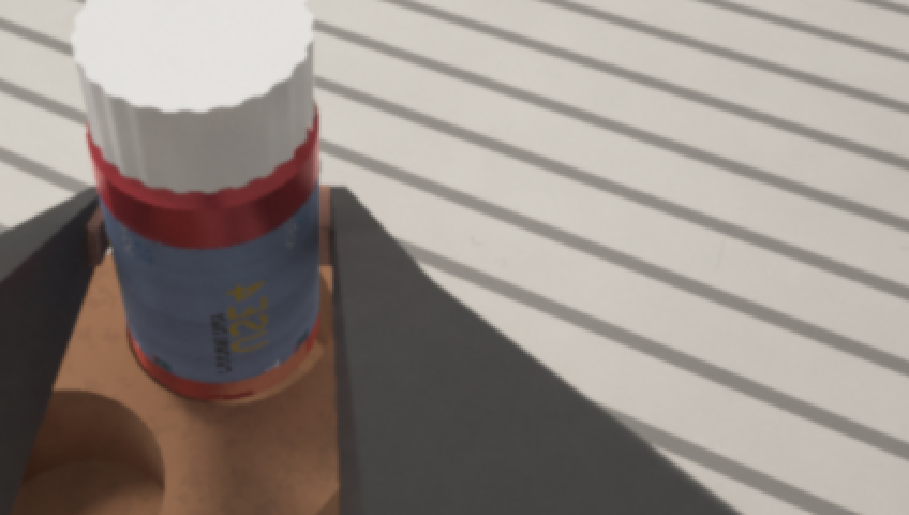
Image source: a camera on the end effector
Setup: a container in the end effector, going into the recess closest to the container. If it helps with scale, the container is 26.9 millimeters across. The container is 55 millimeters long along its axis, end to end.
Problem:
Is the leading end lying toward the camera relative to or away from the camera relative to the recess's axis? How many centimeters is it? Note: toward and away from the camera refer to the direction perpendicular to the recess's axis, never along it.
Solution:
0.48 cm toward
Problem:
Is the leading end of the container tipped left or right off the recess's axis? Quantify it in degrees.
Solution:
1 degree left
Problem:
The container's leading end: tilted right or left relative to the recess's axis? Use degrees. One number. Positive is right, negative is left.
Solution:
-1
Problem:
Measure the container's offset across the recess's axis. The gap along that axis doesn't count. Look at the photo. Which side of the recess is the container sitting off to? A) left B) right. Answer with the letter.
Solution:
A
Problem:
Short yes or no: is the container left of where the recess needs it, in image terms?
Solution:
Yes
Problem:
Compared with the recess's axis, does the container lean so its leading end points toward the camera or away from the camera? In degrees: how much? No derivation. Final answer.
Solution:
0 degrees
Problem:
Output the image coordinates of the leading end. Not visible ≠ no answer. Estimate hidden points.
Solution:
[225, 326]
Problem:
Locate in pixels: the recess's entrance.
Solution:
[230, 313]
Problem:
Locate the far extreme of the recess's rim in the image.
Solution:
[217, 234]
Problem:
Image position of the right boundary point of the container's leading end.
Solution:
[303, 315]
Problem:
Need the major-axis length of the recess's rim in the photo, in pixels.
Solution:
208
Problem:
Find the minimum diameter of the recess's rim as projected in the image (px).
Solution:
169
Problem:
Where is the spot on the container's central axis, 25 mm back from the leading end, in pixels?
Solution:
[213, 214]
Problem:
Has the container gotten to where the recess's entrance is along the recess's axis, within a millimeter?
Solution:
no
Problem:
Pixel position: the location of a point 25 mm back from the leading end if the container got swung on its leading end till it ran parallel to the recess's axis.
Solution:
[208, 214]
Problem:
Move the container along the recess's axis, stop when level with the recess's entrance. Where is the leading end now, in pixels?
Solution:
[227, 341]
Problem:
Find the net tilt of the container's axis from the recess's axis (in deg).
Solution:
2
